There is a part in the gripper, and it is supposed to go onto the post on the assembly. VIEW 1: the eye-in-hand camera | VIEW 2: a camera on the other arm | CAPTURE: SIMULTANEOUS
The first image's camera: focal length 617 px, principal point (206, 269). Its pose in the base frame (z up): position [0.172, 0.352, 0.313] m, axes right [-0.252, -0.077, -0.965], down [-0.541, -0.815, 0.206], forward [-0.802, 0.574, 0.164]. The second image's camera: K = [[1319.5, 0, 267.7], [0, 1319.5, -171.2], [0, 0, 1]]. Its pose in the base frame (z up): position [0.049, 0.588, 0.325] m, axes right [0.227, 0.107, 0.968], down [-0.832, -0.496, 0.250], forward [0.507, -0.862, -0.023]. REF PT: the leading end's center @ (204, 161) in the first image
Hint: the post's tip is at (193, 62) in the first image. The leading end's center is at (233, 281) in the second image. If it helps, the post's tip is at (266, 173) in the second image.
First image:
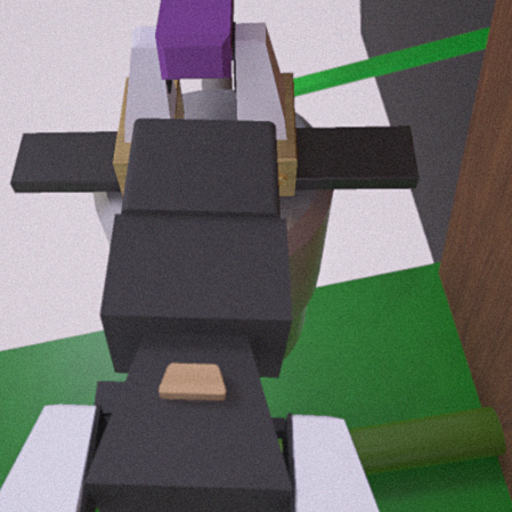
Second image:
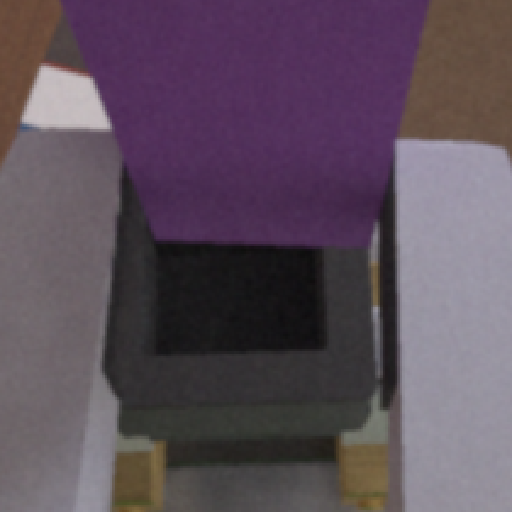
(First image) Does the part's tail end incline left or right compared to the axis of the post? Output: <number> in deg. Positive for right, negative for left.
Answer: 1
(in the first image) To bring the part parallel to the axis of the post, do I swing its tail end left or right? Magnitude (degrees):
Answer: 1° left
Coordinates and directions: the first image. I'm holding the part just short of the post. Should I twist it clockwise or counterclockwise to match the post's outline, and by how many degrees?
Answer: Counterclockwise, 4 degrees.
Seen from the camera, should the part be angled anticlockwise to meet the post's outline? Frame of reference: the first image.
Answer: Yes
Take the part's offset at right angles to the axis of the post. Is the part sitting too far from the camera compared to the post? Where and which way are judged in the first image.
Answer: Yes
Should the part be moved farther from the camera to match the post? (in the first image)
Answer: No
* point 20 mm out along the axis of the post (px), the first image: (188, 119)
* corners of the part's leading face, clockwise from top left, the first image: (133, 116), (277, 120), (266, 200), (142, 196)
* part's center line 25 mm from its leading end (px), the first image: (200, 254)
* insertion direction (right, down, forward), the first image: [0.05, -0.82, 0.58]
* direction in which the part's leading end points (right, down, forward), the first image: [0.03, -0.82, 0.58]
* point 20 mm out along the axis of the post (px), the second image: (270, 227)
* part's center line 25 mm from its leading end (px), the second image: (238, 322)
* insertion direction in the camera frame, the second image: [-0.02, -0.49, -0.87]
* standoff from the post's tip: 29.7 mm
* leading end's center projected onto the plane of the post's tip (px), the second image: (219, 211)
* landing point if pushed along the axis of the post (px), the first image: (210, 73)
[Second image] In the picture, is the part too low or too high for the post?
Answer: It's too low in the picture.
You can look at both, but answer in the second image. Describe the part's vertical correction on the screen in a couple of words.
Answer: Move it up
